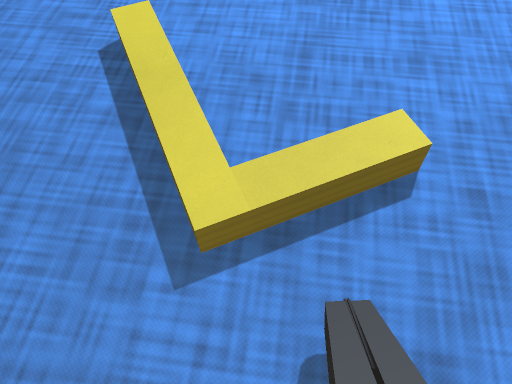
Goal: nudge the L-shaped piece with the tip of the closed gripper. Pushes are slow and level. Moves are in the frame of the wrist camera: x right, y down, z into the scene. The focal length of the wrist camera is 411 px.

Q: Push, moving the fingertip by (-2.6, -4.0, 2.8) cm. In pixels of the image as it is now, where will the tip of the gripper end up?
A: (251, 169)

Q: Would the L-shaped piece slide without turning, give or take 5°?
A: Yes.
